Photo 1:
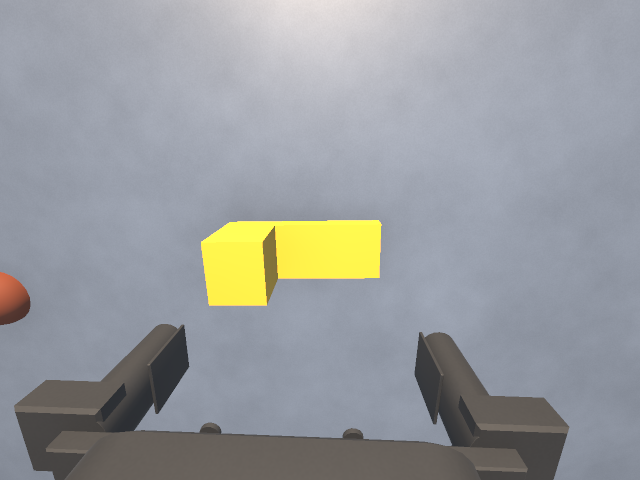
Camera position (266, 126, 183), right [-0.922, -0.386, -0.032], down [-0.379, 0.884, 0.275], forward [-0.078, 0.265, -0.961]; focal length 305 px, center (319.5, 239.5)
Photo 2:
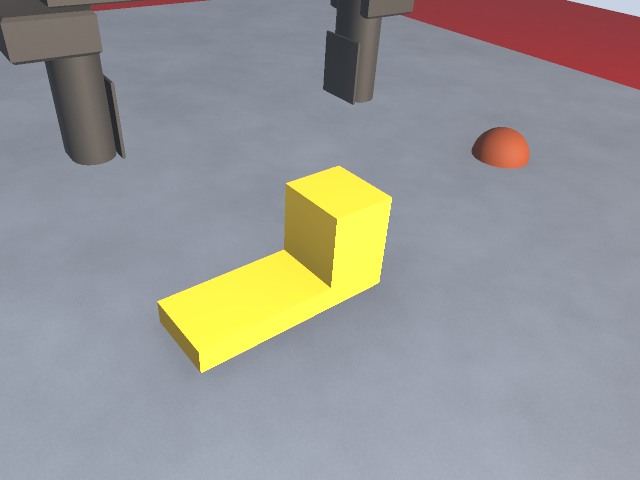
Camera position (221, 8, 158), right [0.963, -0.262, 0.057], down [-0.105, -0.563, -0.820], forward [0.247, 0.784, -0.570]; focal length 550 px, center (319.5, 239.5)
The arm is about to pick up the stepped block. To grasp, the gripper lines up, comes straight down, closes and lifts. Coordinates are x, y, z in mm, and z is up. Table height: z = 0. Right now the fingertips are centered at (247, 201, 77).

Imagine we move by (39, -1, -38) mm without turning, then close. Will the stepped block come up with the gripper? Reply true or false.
true

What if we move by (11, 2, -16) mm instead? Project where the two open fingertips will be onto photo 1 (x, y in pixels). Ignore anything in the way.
(178, 319) and (382, 325)

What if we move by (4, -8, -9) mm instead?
(192, 314) and (410, 321)

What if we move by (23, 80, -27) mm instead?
(131, 415) and (297, 421)

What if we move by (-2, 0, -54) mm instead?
(231, 290) and (393, 295)

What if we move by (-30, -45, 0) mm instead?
(296, 279) and (548, 286)

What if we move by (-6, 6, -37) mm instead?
(226, 316) and (402, 322)

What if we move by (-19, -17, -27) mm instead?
(259, 298) and (453, 304)
